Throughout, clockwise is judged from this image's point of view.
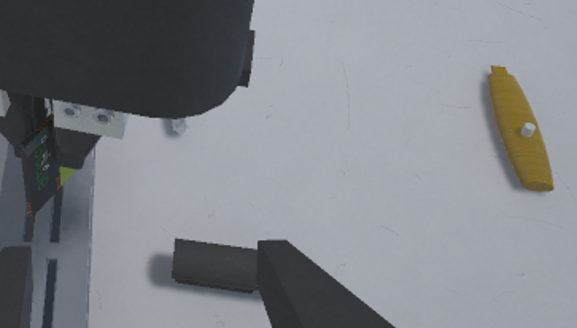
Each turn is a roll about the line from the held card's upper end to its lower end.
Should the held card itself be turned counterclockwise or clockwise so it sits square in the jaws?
counterclockwise
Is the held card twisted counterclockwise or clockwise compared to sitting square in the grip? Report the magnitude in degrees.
clockwise, 22 deg
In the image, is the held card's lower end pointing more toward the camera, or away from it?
away
